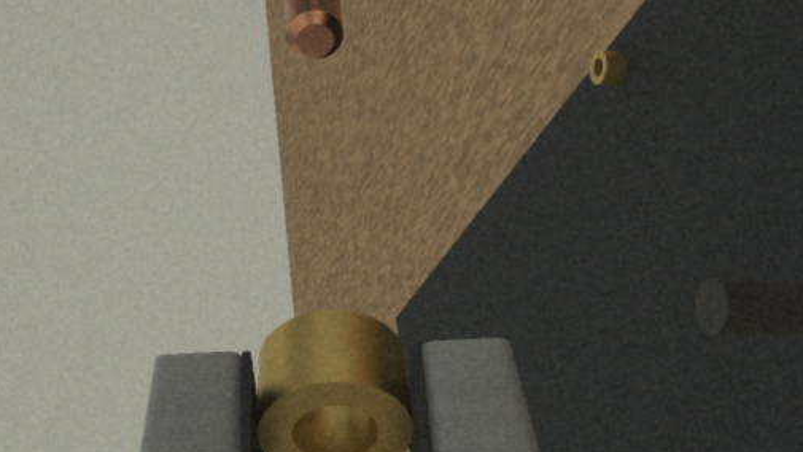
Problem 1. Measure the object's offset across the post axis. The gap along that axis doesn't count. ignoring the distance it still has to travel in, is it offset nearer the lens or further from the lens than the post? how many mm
further from the lens, 3.6 mm
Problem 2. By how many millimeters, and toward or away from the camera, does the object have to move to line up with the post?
3.6 mm toward the camera.
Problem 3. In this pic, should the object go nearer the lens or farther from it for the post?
Nearer
